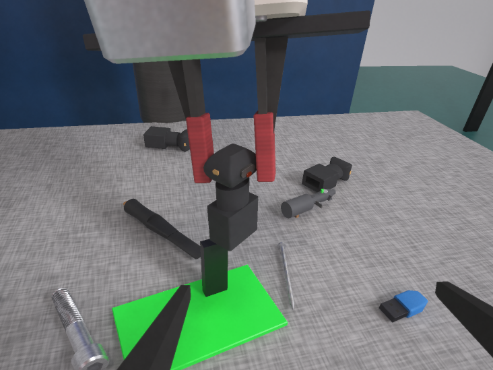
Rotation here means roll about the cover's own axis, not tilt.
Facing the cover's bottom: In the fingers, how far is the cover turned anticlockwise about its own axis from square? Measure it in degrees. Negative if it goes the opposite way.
32
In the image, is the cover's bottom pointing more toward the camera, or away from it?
Away
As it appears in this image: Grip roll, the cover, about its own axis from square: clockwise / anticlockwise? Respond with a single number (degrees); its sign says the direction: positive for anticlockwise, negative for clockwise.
-32
